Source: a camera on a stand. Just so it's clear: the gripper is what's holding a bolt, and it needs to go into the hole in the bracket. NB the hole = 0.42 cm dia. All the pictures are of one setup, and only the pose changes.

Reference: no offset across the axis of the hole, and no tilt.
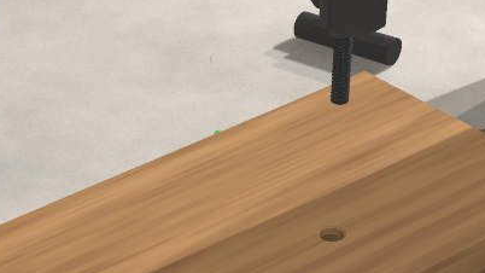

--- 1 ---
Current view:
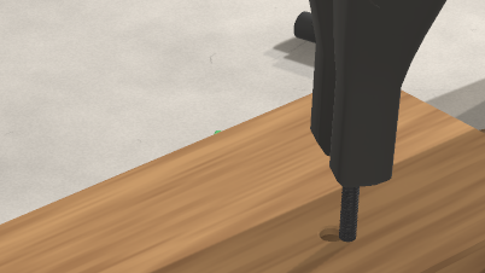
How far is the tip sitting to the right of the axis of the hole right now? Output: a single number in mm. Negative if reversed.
2.7

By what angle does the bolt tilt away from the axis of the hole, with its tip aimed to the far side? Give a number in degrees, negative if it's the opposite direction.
0

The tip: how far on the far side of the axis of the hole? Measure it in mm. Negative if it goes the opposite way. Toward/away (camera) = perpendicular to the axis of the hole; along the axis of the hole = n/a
-1.2

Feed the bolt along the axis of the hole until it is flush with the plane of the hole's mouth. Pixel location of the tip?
(347, 238)

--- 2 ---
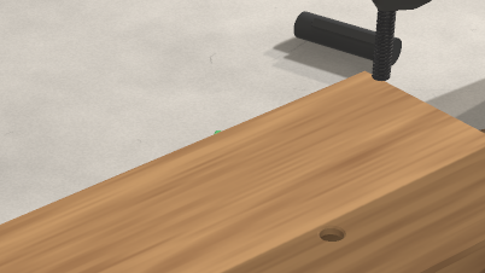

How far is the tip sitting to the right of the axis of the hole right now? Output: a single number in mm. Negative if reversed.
6.2

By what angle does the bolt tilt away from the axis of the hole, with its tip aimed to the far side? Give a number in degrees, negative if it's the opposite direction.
-1

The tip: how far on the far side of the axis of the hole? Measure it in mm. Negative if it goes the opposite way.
3.6

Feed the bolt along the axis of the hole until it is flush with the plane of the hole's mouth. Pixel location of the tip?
(369, 223)

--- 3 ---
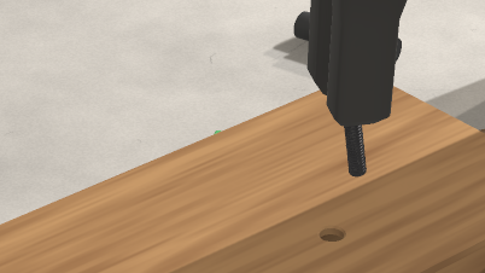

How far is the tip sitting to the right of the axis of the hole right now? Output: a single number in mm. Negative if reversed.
3.7

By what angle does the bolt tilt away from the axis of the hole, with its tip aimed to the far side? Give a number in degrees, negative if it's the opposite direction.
8

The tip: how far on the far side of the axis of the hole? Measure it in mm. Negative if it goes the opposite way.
2.2

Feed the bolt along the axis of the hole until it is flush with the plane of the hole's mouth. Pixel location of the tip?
(353, 227)

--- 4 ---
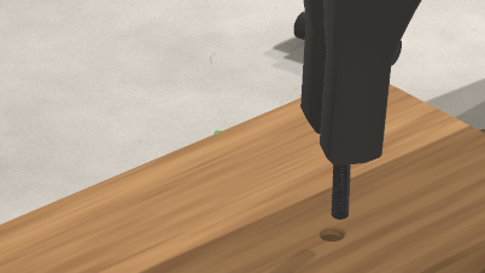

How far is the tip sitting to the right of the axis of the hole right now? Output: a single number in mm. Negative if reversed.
1.2

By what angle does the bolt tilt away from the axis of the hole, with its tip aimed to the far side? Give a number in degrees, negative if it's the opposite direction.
1

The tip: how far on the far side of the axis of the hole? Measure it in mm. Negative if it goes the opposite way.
0.4

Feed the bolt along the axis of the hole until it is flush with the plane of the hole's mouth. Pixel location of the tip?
(338, 232)

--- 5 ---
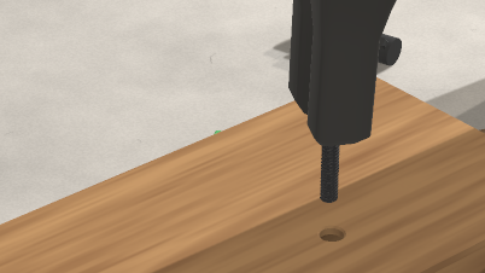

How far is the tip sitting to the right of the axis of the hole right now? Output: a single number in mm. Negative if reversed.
-0.8

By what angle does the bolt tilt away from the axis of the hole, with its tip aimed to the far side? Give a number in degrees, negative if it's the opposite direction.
1

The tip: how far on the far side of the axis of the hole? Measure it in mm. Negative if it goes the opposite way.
-2.5

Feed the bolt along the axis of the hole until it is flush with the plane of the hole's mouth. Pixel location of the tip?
(326, 241)

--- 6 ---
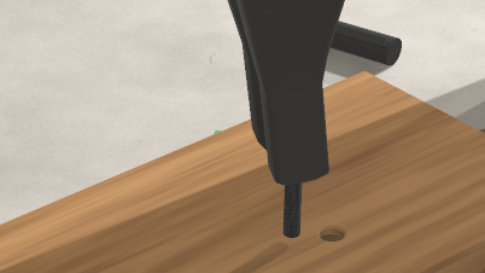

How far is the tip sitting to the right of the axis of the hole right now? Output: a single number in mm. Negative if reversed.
-6.8

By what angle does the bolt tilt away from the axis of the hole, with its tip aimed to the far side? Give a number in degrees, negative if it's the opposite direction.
0

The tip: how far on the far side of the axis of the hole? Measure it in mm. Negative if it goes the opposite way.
-2.3

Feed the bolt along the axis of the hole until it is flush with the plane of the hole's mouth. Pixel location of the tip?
(291, 239)
